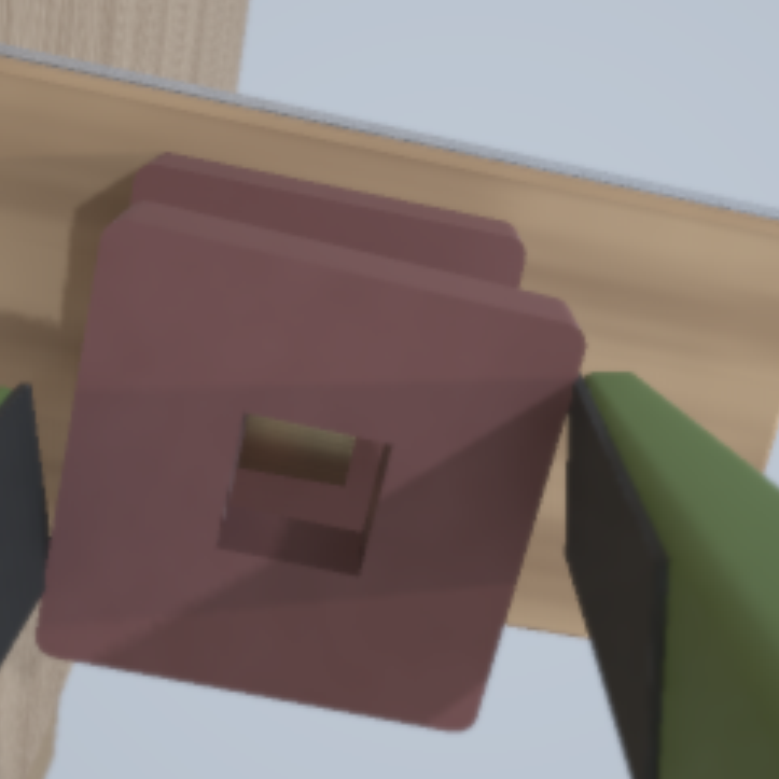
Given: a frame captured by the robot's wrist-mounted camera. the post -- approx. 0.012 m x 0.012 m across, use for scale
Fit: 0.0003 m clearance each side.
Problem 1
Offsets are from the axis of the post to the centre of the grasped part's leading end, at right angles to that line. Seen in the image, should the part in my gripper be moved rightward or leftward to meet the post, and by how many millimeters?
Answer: Leftward, 2.1 mm
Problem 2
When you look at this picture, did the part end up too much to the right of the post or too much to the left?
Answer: right
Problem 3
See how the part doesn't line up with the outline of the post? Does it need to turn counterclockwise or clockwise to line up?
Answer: counterclockwise
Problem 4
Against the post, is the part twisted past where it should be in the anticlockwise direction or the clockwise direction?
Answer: clockwise
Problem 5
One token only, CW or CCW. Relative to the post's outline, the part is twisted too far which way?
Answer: CW
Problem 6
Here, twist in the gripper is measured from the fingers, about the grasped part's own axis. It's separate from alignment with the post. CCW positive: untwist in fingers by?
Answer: +15°
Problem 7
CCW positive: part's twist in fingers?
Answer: -15°
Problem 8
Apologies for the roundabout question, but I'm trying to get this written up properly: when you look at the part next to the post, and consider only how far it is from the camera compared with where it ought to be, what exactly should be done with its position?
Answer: Move it closer to the camera
